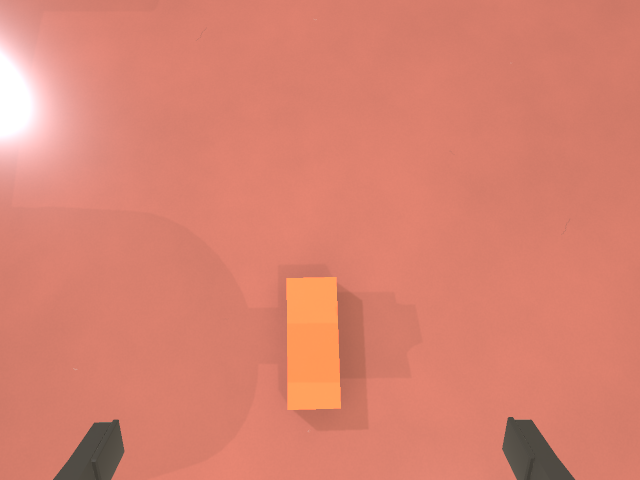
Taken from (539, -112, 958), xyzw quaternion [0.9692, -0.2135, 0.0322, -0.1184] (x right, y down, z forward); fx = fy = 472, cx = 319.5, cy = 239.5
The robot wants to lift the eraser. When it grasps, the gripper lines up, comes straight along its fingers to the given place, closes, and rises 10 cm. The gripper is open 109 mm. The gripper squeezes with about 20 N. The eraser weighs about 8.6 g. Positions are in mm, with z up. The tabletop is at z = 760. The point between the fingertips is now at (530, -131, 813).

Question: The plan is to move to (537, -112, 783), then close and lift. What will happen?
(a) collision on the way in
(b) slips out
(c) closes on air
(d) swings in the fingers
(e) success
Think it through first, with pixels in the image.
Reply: Open fingertips: (156, 362) and (460, 360)
Their height above the table: 23 mm
Way in: clear.
Between the pads: nothing. They close 11 mm short of it.
Answer: c

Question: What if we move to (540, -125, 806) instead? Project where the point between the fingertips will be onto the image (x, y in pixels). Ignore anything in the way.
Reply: (336, 397)

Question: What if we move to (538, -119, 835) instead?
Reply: (321, 385)

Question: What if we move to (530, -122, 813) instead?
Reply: (301, 404)

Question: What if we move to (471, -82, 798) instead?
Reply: (84, 362)
